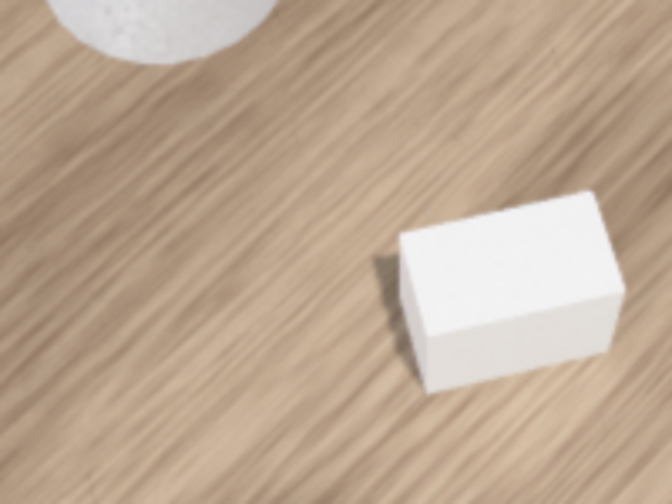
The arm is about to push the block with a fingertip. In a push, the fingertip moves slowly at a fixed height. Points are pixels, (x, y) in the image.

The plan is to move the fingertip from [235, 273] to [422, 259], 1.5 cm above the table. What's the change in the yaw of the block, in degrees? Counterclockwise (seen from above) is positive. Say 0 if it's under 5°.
-7

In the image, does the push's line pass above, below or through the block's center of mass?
Above it

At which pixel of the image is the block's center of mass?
[507, 294]

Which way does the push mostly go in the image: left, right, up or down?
right
